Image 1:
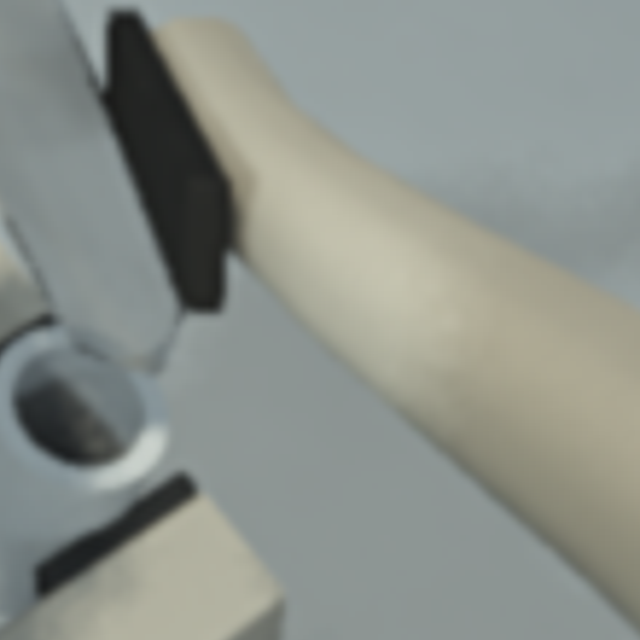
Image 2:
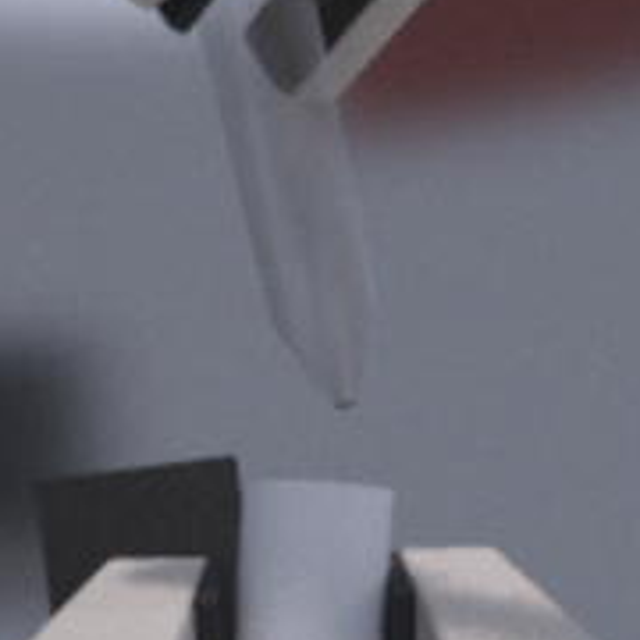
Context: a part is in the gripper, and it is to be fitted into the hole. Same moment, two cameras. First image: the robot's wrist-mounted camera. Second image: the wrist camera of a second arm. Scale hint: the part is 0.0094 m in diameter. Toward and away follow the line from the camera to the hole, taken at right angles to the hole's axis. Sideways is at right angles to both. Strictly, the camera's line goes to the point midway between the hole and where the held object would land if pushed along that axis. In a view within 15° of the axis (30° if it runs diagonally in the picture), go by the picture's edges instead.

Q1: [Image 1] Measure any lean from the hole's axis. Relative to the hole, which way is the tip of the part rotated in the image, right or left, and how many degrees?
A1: Right, 26 degrees

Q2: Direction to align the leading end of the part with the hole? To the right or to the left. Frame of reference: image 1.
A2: left

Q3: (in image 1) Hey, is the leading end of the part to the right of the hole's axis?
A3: yes
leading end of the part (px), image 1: [151, 362]
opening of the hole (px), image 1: [78, 405]
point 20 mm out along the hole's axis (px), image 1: [143, 265]
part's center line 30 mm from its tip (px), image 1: [30, 114]
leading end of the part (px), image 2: [346, 405]
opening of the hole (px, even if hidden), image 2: [318, 487]
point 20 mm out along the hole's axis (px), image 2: [330, 264]
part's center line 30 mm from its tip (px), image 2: [263, 44]
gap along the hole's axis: 8.0 mm
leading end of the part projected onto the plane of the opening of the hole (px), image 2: [341, 491]
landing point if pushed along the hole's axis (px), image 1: [125, 414]
